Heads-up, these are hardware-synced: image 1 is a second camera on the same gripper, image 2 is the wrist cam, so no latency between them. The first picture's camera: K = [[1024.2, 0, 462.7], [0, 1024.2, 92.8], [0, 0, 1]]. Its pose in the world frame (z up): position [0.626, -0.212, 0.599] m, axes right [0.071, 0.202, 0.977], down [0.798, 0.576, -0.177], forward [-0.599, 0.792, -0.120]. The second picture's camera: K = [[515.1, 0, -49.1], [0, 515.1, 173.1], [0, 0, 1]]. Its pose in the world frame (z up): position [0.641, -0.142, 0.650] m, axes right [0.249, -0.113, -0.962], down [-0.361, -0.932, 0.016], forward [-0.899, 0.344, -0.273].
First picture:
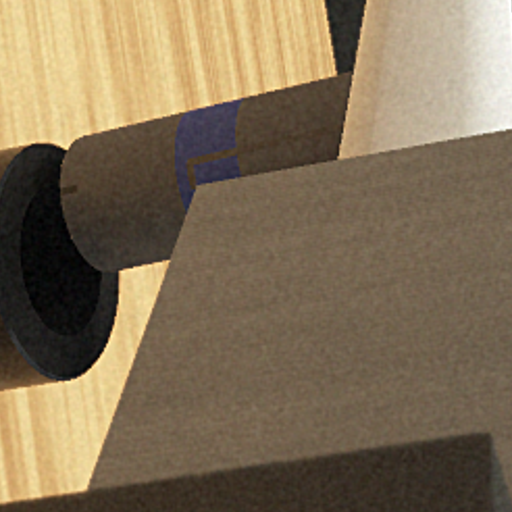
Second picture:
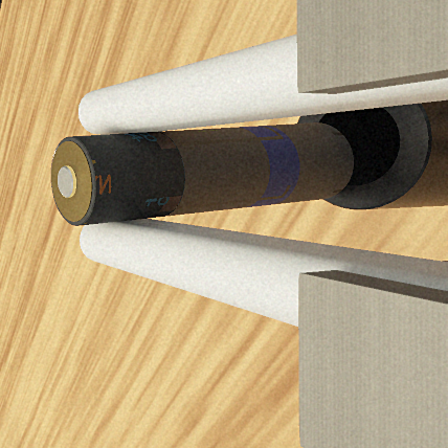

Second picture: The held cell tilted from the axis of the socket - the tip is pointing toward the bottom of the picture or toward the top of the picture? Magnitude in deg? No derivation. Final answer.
Up, 3 degrees

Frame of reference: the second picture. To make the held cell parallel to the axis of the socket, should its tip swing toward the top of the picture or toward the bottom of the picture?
Down

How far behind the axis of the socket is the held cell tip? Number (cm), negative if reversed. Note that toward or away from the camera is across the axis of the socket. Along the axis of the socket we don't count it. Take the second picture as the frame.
+0.51

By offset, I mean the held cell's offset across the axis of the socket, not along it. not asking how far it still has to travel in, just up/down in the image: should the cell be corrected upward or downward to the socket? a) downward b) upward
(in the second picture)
b

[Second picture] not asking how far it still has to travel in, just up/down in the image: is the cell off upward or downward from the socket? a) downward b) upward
a

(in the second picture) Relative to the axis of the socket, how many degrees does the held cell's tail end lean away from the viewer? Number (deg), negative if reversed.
0

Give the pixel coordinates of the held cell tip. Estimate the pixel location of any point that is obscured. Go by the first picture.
x=97, y=204

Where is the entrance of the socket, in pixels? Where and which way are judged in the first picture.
x=63, y=258

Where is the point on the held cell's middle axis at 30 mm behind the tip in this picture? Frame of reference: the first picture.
x=312, y=155

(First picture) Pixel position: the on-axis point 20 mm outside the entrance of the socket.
x=209, y=234

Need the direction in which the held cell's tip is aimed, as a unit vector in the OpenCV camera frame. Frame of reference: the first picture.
[-0.96, 0.22, 0.15]

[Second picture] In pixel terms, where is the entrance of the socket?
x=352, y=143

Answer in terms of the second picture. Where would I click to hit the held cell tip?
x=315, y=161

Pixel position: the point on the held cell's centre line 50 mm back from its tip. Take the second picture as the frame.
x=133, y=176

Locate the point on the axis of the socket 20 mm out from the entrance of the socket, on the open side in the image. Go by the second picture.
x=284, y=143

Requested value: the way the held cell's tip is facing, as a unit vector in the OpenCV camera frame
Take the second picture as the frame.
[0.96, -0.07, 0.27]

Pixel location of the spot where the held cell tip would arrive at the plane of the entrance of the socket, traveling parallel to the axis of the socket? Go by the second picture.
x=330, y=160

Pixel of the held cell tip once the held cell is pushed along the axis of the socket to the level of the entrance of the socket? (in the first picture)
x=64, y=209
